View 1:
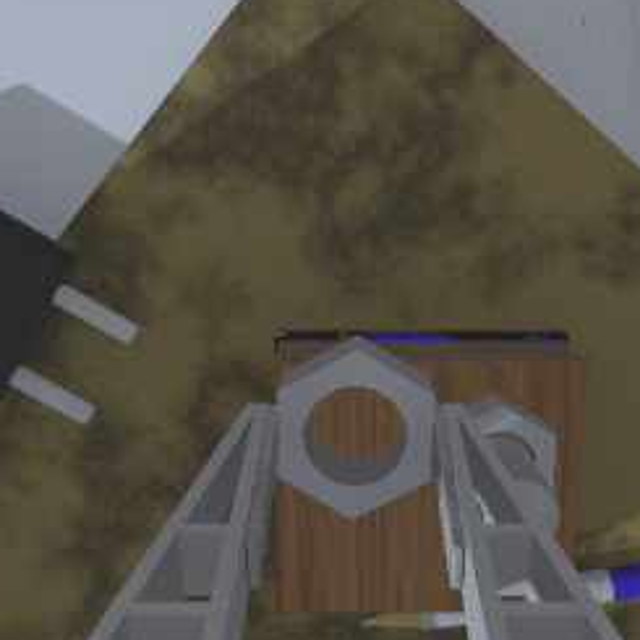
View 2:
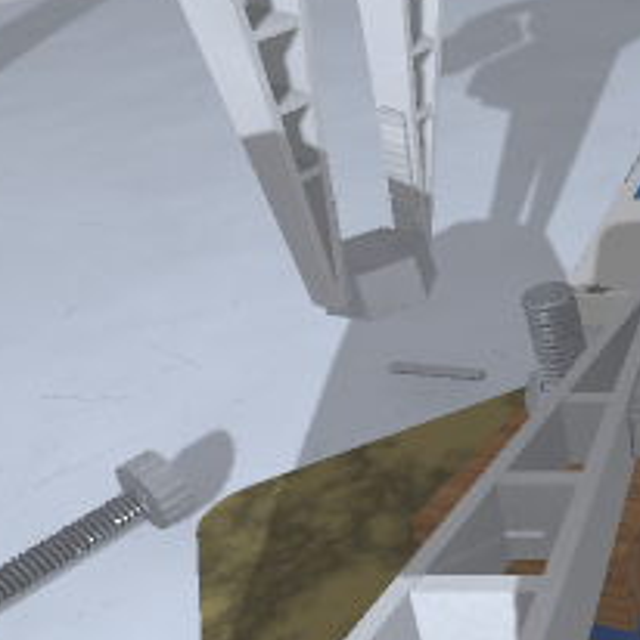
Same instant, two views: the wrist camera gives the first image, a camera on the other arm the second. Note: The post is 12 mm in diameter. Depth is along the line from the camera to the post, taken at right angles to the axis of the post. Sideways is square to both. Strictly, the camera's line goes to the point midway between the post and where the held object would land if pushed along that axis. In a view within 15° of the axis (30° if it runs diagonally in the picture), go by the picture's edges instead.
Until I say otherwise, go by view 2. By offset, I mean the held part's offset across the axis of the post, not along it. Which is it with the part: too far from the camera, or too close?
Too close to the camera, 5 mm.
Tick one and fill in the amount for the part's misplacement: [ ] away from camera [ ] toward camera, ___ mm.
Toward camera, 5 mm
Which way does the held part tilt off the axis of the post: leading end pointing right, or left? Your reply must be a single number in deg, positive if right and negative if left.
0
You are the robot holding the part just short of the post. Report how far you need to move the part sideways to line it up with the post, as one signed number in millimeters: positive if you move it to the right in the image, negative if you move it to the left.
+32 mm
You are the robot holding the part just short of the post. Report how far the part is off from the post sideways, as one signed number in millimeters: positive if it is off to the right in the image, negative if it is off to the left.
-32 mm
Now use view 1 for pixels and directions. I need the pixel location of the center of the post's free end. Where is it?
(522, 517)
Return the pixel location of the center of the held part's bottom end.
(355, 414)
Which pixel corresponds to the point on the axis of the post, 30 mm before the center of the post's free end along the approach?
(564, 609)
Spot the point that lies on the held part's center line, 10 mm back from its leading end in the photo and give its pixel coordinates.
(355, 436)
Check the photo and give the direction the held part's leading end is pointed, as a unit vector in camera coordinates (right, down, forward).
[0.00, -0.24, 0.97]
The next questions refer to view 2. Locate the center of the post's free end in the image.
(547, 293)
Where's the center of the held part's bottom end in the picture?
(384, 294)
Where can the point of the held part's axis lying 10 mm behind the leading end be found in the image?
(369, 251)
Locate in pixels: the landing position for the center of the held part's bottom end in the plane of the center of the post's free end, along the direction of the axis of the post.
(400, 344)
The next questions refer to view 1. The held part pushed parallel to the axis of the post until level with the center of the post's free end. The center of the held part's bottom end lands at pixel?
(354, 392)
